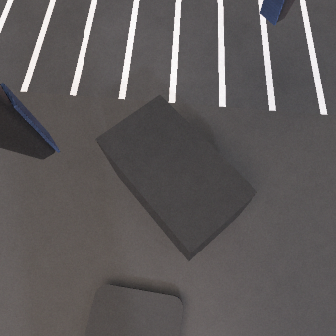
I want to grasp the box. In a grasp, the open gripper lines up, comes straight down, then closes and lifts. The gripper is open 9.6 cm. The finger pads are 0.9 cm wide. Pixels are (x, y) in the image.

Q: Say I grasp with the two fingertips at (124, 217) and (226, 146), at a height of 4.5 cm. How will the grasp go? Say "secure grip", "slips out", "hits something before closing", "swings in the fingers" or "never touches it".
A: secure grip
